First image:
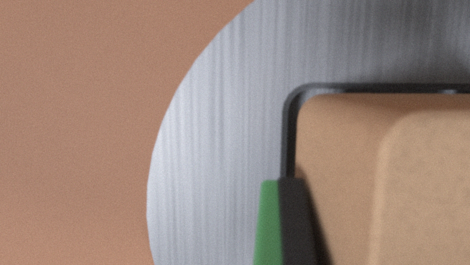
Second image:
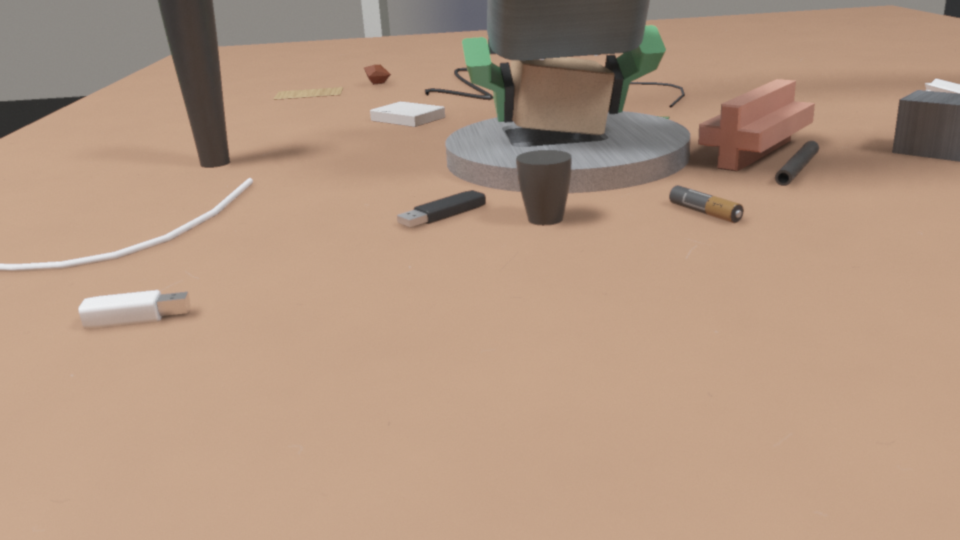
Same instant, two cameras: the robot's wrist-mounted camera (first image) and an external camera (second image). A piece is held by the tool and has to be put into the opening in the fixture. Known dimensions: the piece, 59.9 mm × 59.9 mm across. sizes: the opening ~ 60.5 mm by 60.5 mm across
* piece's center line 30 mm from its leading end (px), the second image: [559, 77]
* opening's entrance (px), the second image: [553, 132]
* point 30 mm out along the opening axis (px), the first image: [440, 239]
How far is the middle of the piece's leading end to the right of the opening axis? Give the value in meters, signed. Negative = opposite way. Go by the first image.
0.000
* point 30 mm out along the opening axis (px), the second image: [552, 88]
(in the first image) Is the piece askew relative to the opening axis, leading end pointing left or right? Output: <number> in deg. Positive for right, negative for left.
-10
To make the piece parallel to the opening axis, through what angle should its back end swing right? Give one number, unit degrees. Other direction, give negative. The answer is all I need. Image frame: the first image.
-10
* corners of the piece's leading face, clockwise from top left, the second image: [505, 109], [584, 117], [604, 135], [517, 126]
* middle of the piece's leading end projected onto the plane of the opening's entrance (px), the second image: [553, 132]
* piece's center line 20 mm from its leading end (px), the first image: [449, 234]
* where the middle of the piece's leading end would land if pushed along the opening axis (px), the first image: [385, 191]
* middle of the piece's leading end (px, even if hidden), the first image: [396, 200]
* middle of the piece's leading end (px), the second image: [552, 121]
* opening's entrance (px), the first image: [386, 190]
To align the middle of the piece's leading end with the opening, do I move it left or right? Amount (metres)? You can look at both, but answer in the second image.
0.000 m
